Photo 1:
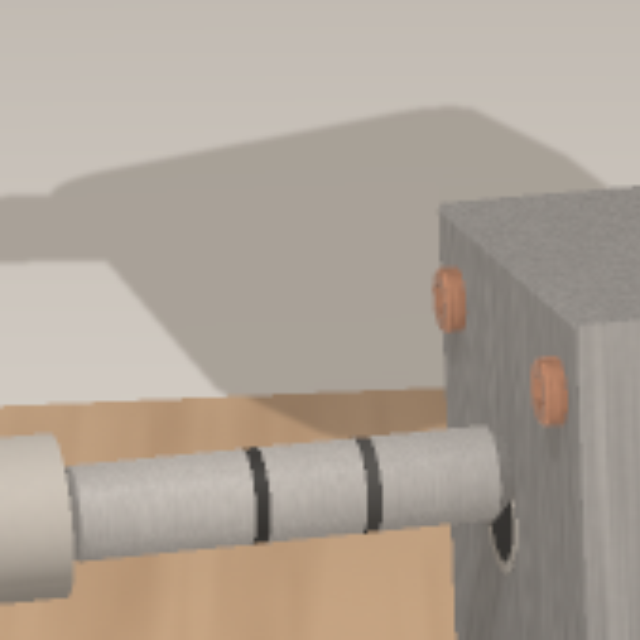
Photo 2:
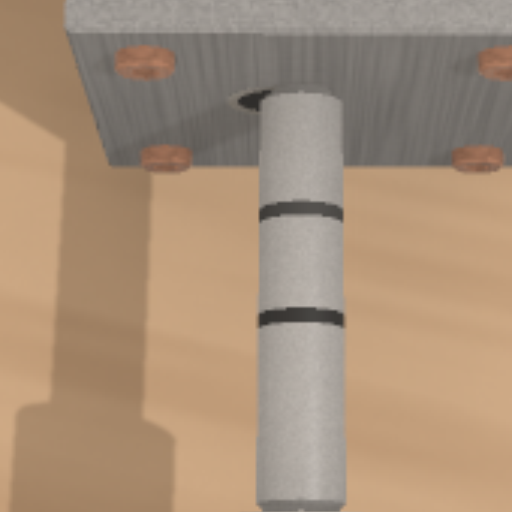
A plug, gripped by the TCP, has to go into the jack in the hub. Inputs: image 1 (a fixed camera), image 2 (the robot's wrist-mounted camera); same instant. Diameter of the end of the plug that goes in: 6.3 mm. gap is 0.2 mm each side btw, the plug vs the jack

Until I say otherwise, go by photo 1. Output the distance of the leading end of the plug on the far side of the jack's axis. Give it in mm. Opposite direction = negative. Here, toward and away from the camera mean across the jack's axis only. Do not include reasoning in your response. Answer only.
-2.5

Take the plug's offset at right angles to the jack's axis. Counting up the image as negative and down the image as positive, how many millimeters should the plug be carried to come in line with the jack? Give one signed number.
+2.7 mm
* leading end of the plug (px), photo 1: (503, 471)
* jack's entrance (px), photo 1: (500, 512)
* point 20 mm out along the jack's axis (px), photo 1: (208, 541)
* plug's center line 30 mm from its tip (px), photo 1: (58, 515)
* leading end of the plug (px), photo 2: (301, 91)
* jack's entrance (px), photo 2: (280, 101)
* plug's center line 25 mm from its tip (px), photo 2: (301, 441)
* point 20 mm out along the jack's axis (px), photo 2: (278, 371)
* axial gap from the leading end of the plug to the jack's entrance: 0.2 mm
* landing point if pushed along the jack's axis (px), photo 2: (301, 89)
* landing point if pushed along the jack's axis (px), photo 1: (505, 471)
